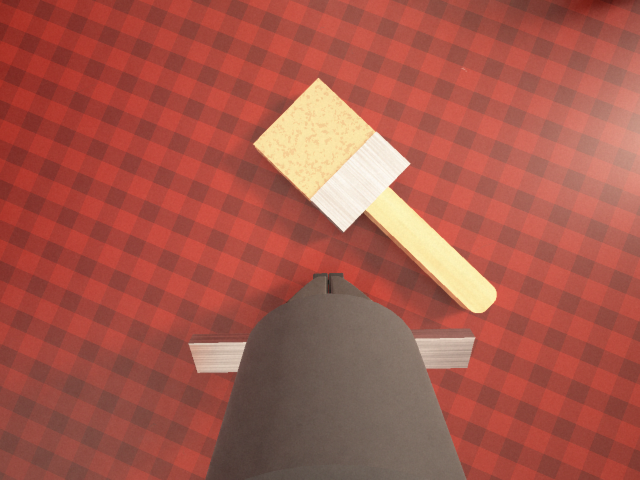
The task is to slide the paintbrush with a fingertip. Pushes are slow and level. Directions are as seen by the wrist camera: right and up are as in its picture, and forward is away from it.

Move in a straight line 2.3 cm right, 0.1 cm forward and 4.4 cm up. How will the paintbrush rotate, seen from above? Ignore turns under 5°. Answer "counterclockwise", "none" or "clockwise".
none

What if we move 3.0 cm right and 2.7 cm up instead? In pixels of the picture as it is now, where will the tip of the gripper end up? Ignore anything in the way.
(381, 230)
